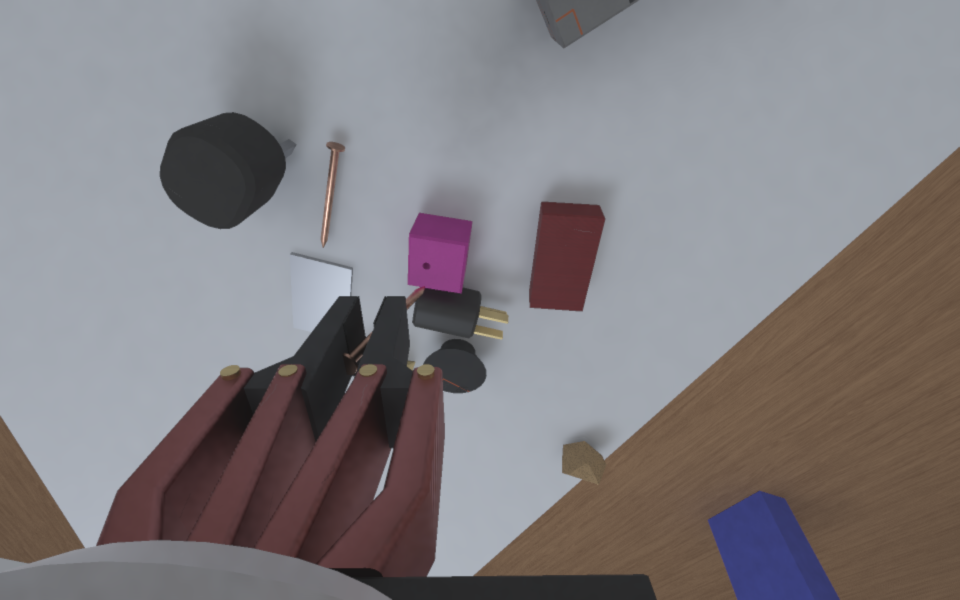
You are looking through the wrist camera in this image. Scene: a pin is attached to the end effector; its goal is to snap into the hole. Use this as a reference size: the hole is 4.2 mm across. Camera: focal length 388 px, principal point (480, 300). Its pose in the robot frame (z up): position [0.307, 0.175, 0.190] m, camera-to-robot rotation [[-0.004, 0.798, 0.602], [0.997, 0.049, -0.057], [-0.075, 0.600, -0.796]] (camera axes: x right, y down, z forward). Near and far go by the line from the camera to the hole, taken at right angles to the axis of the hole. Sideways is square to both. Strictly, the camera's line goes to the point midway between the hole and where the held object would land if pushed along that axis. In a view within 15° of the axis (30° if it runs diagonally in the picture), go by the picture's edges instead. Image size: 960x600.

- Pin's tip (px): (424, 286)
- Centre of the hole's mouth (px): (426, 266)
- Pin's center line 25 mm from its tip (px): (397, 313)
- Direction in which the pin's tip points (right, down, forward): [0.33, -0.47, 0.82]
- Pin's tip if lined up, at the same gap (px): (418, 288)
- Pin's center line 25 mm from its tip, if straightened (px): (413, 321)
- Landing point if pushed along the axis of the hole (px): (432, 263)
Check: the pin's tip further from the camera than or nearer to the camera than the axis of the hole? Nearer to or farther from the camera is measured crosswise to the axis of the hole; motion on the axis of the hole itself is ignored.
Nearer
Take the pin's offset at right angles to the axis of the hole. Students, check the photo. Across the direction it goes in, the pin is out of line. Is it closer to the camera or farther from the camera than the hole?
Closer
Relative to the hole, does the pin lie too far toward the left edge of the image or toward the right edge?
It lies too far toward the right edge.
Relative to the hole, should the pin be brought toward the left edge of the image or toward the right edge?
It should be brought toward the left edge.
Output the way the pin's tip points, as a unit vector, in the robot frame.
[0.11, 0.26, -0.96]
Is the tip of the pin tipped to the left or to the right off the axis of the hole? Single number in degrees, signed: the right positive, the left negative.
17
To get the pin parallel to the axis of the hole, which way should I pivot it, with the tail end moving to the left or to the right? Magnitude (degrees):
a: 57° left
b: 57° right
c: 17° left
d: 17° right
d
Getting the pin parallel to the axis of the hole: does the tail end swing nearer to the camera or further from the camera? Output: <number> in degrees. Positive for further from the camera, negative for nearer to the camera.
1
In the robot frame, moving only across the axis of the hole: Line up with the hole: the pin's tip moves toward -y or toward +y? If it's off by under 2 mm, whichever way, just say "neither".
-y
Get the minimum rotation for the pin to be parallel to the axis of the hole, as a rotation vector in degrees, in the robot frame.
[-15, 7, 0]
